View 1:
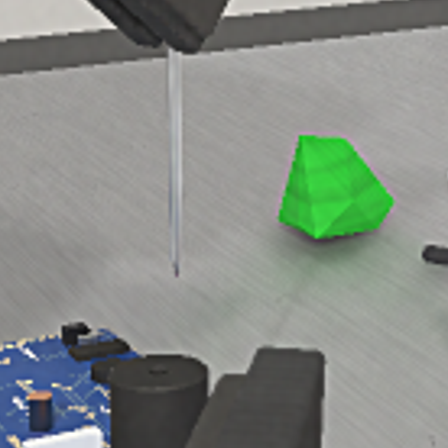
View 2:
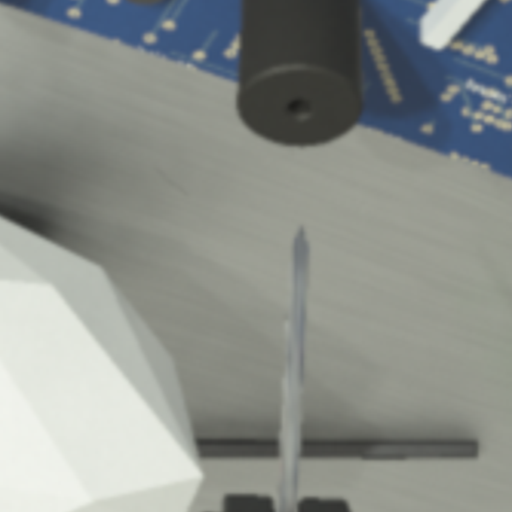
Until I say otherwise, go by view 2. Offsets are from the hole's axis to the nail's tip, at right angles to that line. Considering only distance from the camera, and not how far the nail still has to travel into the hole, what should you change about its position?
Move it closer to the camera

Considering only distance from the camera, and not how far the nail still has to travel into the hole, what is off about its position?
It is too far from the camera
